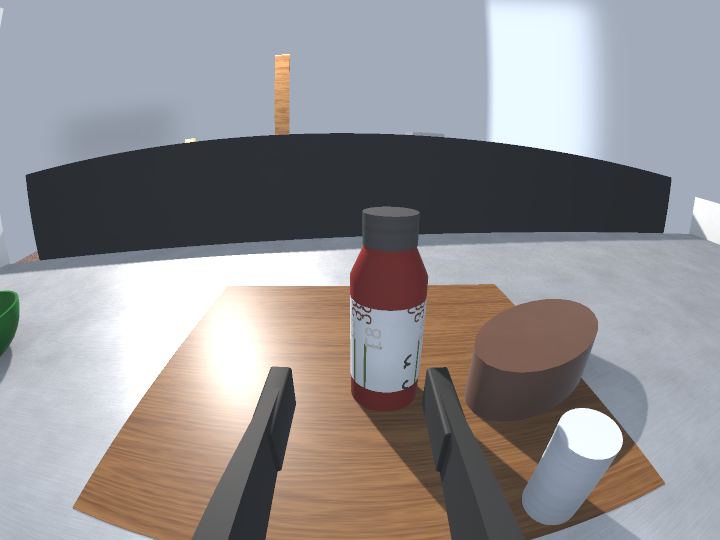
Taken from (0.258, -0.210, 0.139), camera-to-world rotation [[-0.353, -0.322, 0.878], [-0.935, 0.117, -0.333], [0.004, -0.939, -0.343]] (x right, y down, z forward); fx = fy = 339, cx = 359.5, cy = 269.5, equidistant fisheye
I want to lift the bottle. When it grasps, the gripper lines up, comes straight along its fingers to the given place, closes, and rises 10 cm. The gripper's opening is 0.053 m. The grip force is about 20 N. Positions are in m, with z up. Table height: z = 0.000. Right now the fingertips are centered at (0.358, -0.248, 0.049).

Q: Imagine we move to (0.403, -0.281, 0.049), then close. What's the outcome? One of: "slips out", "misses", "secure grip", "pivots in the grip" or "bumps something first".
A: secure grip

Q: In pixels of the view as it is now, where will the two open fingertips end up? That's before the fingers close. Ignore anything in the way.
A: (337, 323) and (433, 323)

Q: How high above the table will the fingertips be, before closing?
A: 0.049 m

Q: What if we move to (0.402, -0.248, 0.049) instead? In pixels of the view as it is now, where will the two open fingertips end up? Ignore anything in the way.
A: (277, 334) and (380, 336)

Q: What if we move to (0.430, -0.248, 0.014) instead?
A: (277, 358) and (360, 360)

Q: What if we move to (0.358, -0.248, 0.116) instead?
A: (278, 222) and (440, 222)

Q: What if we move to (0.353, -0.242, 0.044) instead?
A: (283, 405) and (416, 406)

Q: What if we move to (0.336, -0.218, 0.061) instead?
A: (214, 412) and (378, 422)

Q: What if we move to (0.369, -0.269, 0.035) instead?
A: (336, 385) and (447, 383)

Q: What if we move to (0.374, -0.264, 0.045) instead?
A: (321, 364) and (435, 363)

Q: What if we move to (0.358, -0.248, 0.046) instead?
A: (294, 391) and (423, 392)
